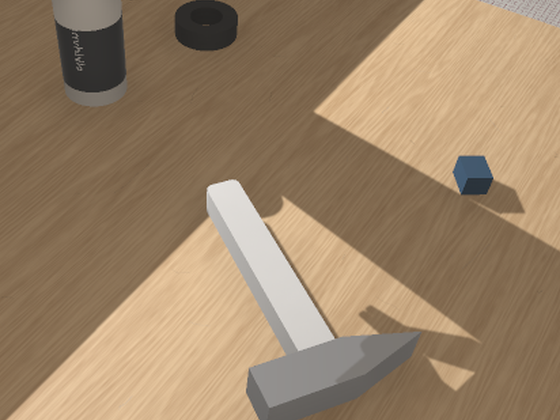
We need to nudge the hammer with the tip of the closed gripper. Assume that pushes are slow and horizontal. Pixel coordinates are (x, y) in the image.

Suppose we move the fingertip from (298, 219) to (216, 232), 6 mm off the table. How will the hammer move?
It slides, and turns counterclockwise by about 15° (seen from above).
